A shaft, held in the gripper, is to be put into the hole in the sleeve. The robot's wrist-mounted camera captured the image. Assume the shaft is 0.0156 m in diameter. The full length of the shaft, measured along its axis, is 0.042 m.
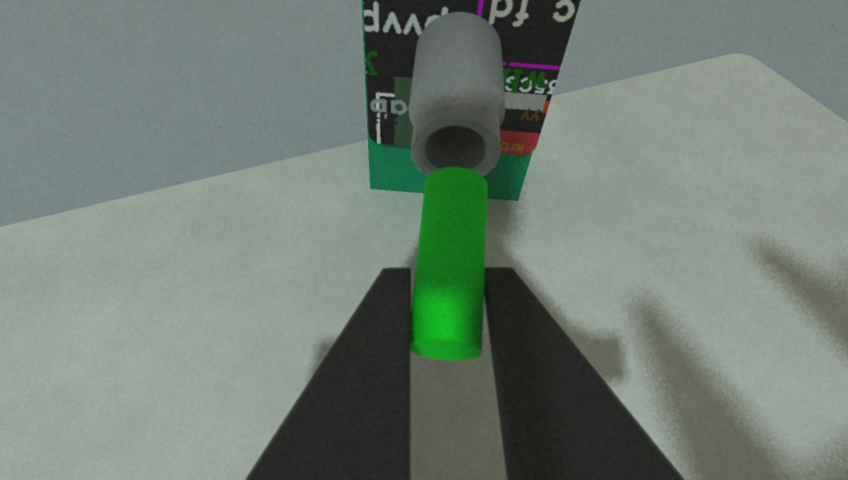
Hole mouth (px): (455, 153)
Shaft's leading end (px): (456, 186)
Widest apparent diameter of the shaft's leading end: 63 px
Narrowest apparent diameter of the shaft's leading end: 35 px
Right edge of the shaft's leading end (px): (487, 187)
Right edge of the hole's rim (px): (486, 153)
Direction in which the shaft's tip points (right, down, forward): [0.09, -0.88, 0.47]
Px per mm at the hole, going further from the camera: 2.8
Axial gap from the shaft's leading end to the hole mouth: 13.0 mm
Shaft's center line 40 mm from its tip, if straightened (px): (451, 330)
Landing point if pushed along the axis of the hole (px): (457, 150)

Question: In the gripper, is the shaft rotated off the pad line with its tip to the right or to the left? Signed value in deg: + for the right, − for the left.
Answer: 6

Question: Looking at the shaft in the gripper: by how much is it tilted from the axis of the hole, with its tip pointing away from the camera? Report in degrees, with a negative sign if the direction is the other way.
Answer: -10

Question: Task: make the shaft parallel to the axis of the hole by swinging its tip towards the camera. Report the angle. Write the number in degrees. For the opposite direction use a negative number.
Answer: -10

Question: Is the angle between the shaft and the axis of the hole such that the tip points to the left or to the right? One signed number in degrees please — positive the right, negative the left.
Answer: 2

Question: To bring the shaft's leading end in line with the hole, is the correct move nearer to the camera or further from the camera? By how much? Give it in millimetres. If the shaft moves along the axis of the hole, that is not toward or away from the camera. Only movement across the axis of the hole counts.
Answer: Further, 0.8 mm

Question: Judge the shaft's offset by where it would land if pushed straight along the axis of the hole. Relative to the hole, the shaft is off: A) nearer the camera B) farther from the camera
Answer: A
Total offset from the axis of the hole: 1.0 mm
